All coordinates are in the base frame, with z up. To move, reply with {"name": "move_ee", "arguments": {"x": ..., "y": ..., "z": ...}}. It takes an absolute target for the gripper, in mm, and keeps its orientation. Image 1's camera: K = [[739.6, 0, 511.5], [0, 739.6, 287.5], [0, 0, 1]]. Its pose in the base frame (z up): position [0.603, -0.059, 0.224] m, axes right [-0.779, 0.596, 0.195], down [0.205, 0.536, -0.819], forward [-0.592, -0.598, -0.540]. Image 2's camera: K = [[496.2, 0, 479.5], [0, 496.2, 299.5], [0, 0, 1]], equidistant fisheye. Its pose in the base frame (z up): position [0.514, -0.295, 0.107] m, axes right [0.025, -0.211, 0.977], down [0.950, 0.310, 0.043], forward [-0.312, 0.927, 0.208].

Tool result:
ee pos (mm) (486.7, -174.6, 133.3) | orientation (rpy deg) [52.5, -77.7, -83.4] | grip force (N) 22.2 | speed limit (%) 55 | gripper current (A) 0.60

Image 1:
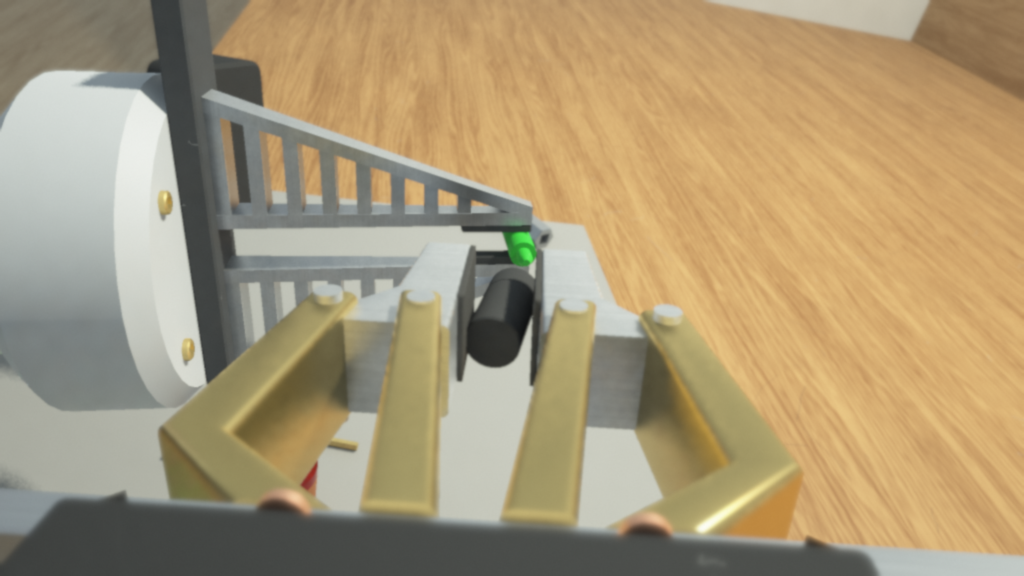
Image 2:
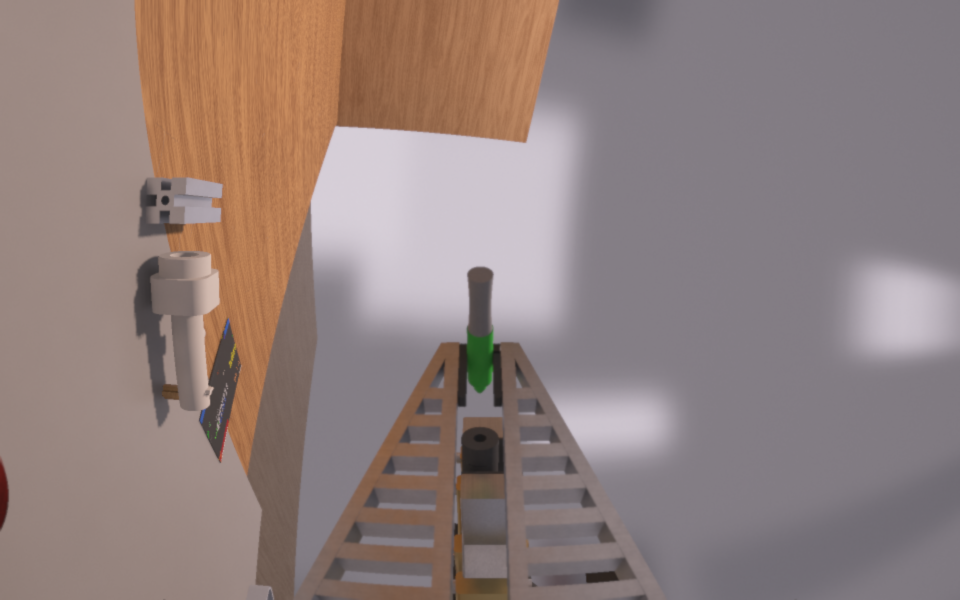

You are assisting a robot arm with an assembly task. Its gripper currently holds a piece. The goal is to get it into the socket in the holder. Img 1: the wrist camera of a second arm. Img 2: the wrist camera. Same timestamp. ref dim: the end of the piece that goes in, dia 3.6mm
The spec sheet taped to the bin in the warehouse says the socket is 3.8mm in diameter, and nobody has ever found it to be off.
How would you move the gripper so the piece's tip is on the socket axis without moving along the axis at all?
{"name": "move_ee", "arguments": {"x": 486.7, "y": -174.6, "z": 133.3}}
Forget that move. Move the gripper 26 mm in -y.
{"name": "move_ee", "arguments": {"x": 486.7, "y": -200.6, "z": 133.3}}
